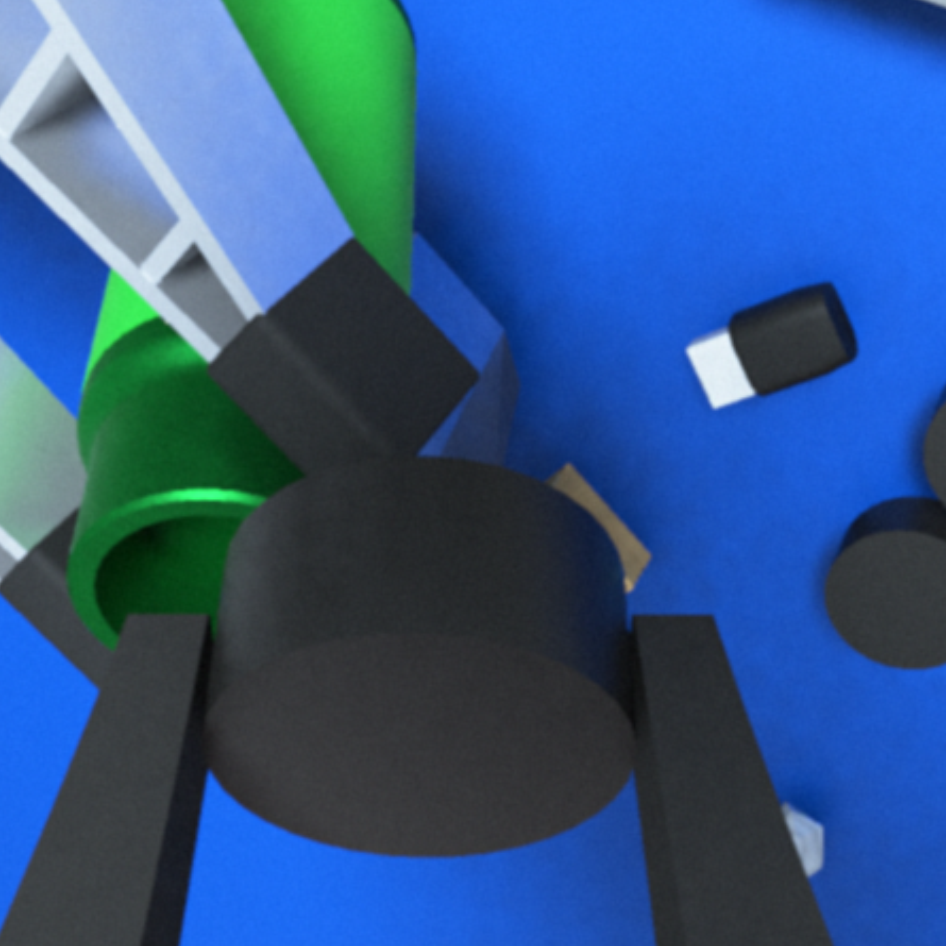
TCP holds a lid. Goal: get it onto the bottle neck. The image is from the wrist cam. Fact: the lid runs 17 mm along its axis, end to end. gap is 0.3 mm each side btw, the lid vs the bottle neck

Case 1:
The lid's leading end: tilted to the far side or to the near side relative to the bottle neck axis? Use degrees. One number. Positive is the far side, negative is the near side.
-3

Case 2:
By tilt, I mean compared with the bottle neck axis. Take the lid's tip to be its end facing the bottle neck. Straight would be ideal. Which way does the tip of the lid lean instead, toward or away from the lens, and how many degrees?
Toward the lens, 3°

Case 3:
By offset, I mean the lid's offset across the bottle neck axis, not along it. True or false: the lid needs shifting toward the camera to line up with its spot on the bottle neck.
False

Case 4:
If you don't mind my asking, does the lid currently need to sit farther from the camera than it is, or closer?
farther
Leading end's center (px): (424, 587)
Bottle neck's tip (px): (222, 601)
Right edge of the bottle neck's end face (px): (369, 612)
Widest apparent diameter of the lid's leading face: 399 px
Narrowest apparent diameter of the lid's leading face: 241 px
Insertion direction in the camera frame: [0.00, -0.76, 0.65]

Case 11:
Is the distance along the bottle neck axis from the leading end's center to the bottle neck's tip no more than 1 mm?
No
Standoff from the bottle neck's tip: 12.2 mm
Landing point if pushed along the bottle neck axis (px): (426, 486)
